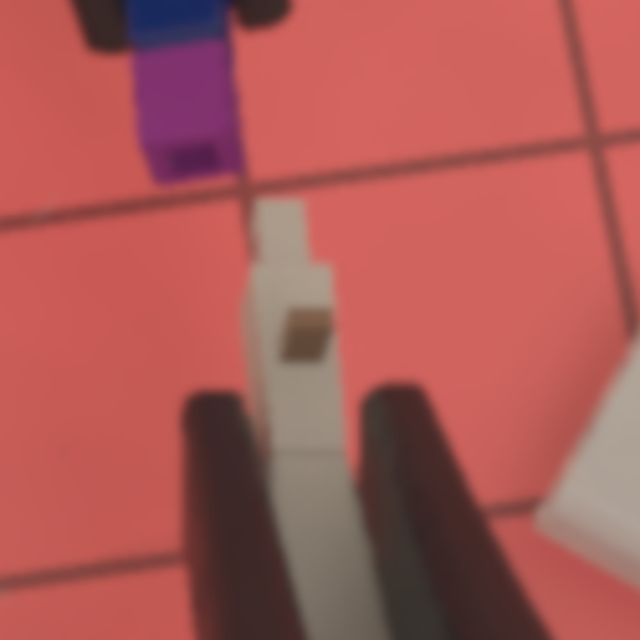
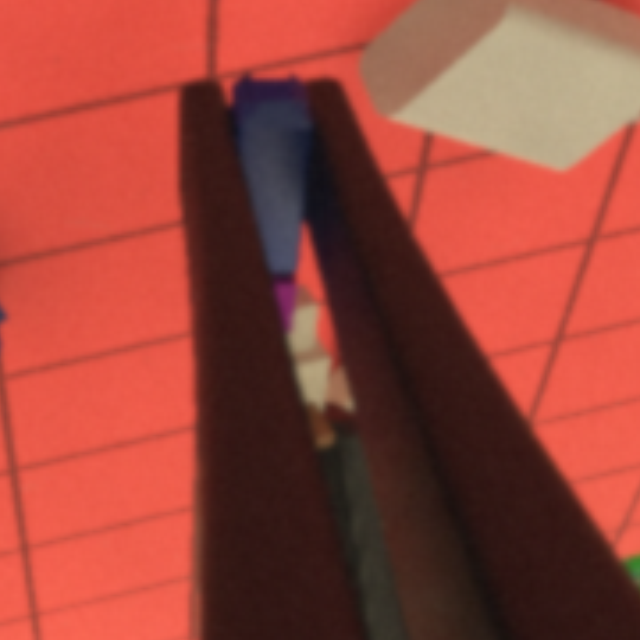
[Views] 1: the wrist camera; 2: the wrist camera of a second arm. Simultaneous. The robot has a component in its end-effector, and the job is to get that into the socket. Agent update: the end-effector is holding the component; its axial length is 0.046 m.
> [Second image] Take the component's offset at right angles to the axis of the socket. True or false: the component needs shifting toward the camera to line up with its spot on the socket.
True
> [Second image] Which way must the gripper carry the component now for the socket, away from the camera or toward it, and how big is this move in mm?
Toward the camera, 5.8 mm.
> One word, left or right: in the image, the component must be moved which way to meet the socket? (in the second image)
left
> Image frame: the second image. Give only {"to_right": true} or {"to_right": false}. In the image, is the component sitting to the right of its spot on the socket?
{"to_right": true}
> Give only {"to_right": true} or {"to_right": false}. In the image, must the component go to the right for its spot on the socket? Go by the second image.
{"to_right": false}
